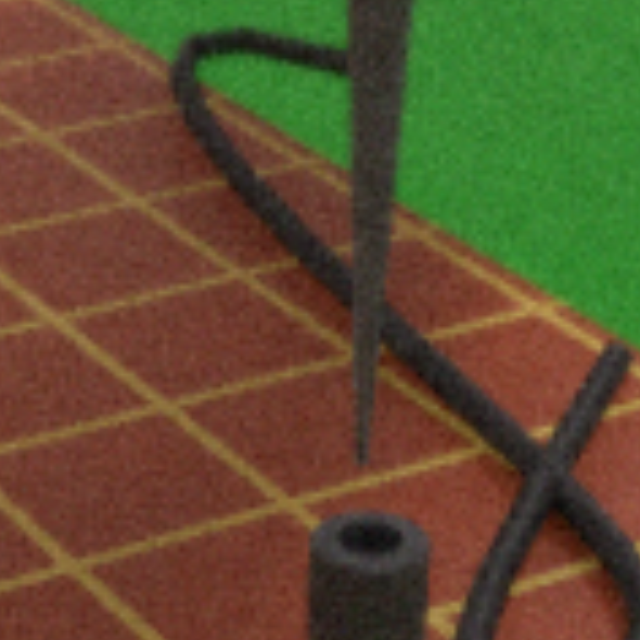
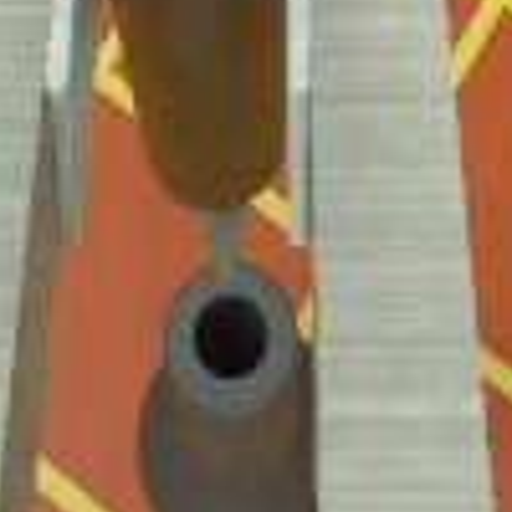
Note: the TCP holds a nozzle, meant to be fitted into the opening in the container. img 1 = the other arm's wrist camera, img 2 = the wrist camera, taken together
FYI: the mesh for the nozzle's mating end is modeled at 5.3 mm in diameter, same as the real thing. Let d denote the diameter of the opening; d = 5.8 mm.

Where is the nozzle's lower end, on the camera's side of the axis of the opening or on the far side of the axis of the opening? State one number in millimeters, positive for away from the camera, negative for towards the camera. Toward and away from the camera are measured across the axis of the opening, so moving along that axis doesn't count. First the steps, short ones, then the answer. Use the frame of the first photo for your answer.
Tip at [361, 463], opening at [370, 538]
Gap along the axis ≈ 8.3 mm
Pushed straight in, it lands at [357, 550]
Its miss has a component of 12.7 px towards the camera
Scale that way ≈ 5.84 px/mm
Offset = 12.7 / 5.84 = 2.2 mm
=> -2.2

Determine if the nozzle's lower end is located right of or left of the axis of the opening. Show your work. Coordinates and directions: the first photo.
Tip at [361, 463], opening at [370, 538]
Gap along the axis ≈ 8.3 mm
Pushed straight in, it lands at [357, 550]
Its miss has a component of 11.6 px left
Scale that way ≈ 11.76 px/mm
Offset = 11.6 / 11.76 = 1.0 mm
=> Left

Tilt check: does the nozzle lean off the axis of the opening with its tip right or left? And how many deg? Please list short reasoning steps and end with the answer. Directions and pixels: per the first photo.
Tip at [361, 463]
30 mm back along its center line: [375, 123]
If it were straight, that would be at [375, 123]
The difference has a component of 0.0 px left
At about 12.74 px/mm, that's 0.0 / 12.74 = 0.0 mm
Its top leans asin(0.0 / 30) = 0° that way
=> 0 degrees
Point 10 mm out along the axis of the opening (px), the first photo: [374, 433]
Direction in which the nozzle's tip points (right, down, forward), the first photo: [-0.02, 0.88, 0.48]
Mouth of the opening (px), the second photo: [230, 336]
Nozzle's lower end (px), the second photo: [230, 279]
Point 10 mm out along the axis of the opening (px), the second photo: [227, 312]
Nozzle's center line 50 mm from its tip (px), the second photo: [210, 98]
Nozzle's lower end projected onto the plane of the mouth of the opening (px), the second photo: [232, 301]

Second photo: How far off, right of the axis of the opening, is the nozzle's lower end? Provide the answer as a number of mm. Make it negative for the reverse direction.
+0.1
